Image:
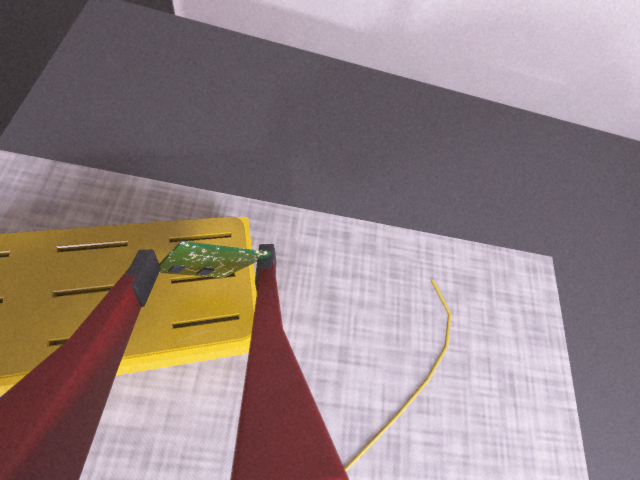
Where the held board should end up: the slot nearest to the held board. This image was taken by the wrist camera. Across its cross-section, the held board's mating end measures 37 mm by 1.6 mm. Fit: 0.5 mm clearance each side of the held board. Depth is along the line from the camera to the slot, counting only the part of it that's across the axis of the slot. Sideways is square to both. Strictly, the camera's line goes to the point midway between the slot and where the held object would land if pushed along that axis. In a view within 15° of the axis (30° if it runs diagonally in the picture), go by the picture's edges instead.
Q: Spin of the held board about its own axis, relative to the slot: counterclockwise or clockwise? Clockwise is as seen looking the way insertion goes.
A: Clockwise

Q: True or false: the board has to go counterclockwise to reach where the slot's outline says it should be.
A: True.

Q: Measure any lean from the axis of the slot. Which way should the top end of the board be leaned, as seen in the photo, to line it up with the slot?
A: Left

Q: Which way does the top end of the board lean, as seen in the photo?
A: Right

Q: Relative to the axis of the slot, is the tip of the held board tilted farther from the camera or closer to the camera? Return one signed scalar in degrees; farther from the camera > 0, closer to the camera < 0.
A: 16

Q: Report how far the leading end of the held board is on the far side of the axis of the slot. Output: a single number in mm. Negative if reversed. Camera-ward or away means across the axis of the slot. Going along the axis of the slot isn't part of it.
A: -4

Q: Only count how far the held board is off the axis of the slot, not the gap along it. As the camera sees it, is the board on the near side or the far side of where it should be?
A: the near side

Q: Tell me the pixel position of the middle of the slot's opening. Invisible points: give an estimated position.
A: (203, 277)

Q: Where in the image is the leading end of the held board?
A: (190, 274)

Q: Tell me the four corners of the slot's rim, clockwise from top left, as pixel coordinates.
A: (170, 278), (234, 271), (234, 275), (170, 283)

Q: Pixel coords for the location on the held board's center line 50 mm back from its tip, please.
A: (218, 255)

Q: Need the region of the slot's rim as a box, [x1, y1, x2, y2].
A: [170, 271, 234, 283]

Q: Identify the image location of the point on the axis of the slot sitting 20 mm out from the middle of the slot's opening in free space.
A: (199, 267)

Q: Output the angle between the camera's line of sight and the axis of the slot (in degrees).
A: 18°

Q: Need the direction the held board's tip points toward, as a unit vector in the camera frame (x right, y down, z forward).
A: [-0.54, 0.24, 0.81]

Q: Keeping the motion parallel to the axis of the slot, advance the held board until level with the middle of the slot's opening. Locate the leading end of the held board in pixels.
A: (196, 287)

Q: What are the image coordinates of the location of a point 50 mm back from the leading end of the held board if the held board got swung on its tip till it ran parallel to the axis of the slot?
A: (173, 238)
